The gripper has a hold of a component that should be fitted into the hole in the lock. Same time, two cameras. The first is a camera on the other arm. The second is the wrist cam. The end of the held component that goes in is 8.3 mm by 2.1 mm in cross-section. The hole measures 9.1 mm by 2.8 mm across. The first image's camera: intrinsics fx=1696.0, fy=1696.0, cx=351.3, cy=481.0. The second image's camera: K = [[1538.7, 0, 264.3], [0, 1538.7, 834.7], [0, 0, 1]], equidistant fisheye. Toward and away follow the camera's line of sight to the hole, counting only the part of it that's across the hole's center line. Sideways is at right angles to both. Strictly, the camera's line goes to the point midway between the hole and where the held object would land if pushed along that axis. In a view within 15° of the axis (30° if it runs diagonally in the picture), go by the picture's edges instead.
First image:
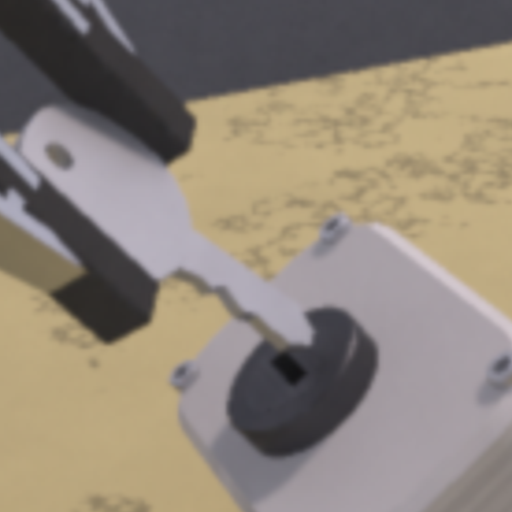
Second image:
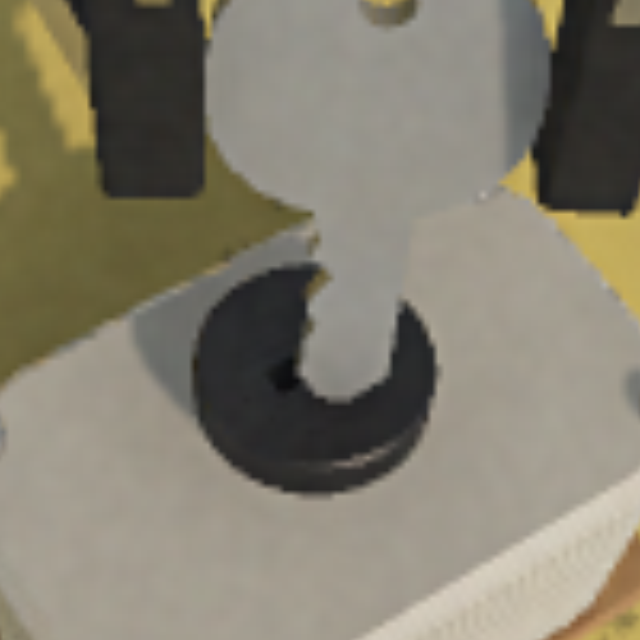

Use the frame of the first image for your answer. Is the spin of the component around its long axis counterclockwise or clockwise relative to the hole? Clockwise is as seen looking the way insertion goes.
Clockwise

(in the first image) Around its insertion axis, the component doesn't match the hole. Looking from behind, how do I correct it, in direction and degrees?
Counter-clockwise by 34°

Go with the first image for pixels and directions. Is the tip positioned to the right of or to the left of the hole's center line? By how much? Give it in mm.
Right, 4.0 mm

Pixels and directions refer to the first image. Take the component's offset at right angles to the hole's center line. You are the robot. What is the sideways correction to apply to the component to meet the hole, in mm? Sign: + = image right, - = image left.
-4.0 mm

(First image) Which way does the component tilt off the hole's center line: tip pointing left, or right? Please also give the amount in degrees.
Right, 10 degrees

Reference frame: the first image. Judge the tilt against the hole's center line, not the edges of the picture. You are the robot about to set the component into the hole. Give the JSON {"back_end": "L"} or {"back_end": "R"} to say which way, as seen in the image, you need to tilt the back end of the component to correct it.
{"back_end": "R"}

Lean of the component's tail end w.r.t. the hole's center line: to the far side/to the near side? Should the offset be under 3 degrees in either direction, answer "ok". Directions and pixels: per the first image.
Far side

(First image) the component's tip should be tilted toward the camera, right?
no
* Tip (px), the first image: (306, 342)
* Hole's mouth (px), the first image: (288, 367)
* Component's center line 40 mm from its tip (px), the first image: (51, 162)
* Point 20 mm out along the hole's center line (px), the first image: (191, 268)
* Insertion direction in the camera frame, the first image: [0.58, 0.58, 0.57]
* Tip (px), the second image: (333, 390)
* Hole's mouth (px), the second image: (315, 360)
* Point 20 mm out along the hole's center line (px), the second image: (332, 225)
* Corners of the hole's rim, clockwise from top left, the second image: (263, 371), (349, 326), (367, 348), (281, 395)
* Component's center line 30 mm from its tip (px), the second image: (372, 106)
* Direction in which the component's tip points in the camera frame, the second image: [-0.06, 0.46, 0.88]
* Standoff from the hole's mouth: 1.4 mm
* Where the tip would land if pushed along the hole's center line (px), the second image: (332, 398)
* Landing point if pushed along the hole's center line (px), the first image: (313, 349)

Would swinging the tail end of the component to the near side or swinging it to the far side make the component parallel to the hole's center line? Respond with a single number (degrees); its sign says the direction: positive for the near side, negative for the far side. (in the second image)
14

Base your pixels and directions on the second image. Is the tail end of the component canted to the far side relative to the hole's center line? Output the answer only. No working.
Yes
